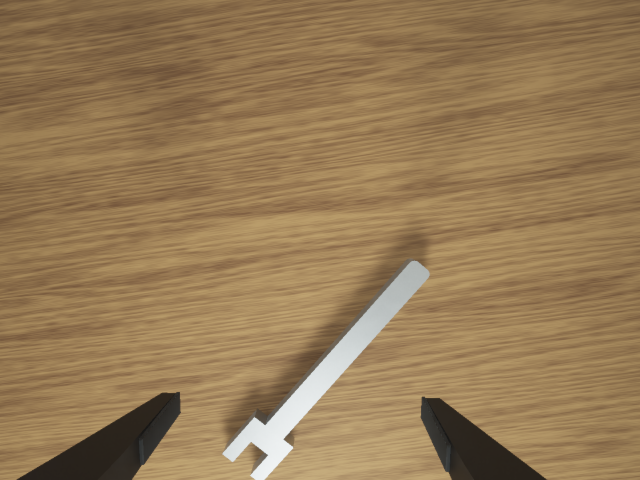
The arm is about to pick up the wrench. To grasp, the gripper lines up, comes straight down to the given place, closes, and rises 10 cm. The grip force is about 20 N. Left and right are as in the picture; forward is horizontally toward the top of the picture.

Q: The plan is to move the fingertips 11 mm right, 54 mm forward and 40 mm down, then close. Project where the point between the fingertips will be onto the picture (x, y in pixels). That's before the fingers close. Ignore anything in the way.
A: (324, 268)

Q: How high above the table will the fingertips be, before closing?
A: 3 mm

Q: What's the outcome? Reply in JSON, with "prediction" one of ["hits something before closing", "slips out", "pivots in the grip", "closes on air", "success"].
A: {"prediction": "hits something before closing"}

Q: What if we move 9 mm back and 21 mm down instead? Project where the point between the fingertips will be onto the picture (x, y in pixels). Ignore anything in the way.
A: (303, 393)
